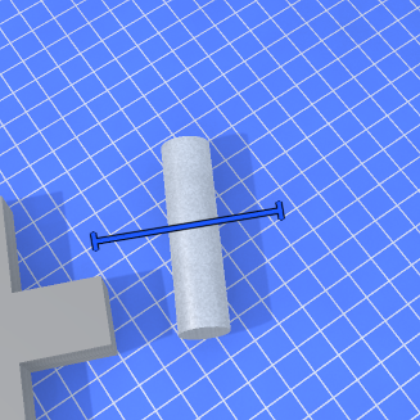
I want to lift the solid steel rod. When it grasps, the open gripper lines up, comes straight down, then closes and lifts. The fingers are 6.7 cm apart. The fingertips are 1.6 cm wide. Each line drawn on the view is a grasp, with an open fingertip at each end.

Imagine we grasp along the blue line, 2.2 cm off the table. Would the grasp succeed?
No
